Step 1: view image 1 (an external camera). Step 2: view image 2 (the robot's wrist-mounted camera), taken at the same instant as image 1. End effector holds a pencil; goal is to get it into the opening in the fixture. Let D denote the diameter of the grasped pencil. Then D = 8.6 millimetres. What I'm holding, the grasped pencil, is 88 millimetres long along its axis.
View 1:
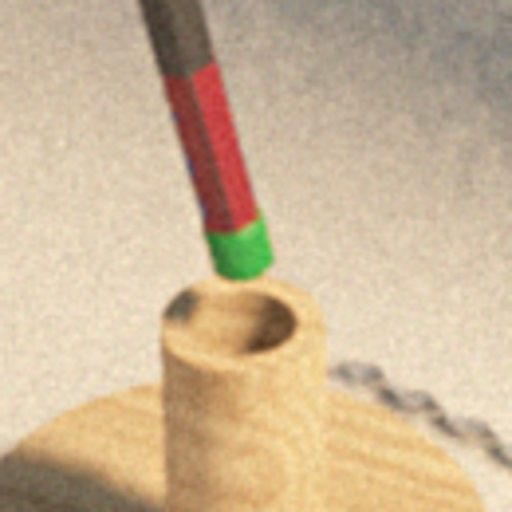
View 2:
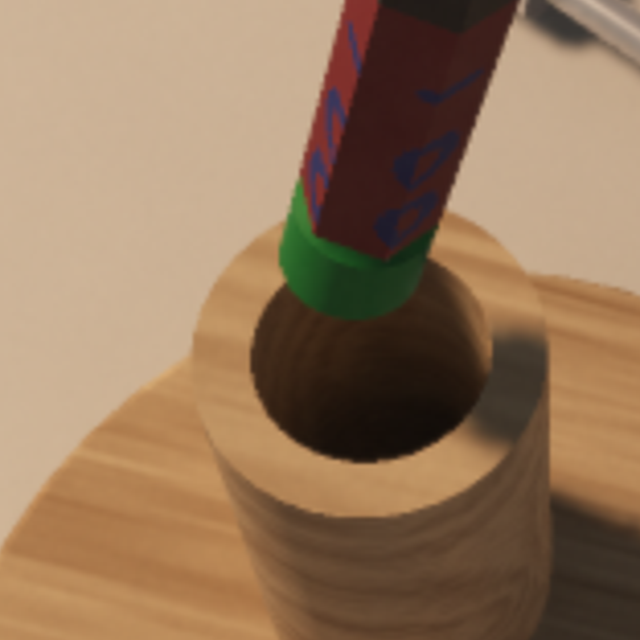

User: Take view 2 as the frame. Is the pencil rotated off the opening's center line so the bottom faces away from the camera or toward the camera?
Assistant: Toward

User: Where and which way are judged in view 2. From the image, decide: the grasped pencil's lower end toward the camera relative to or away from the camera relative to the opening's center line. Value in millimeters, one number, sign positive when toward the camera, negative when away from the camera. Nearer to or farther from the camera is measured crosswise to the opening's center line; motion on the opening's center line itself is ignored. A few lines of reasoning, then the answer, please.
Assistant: View 2: bottom at x=349, y=265, opening at x=372, y=352
View 1: bottom at x=245, y=267, opening at x=242, y=322
Let g be the gap along the axis, d the offset away from view 2's camera, and s the offset to the right in view 2
s ≈ -0.5 mm
In view 2 it looks 5.6 mm out along the axis: 0.37 g + 0.93 d = 5.6
In view 1 it looks 7.1 mm out along the axis: 0.81 g - 0.59 d - 0.03 s = 7.1
Solving: g = 10.2 mm, d = 2.0 mm
=> -2.0
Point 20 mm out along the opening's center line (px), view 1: x=240, y=198
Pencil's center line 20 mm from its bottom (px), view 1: x=211, y=147
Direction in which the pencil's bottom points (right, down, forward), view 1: [0.25, 0.84, 0.48]
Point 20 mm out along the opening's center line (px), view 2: x=350, y=227
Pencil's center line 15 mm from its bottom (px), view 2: x=386, y=145
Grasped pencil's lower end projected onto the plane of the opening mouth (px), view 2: x=360, y=327
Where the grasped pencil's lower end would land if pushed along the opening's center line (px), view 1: x=246, y=330

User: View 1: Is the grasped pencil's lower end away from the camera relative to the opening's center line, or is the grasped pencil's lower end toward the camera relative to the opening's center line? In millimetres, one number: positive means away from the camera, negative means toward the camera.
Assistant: -1.9
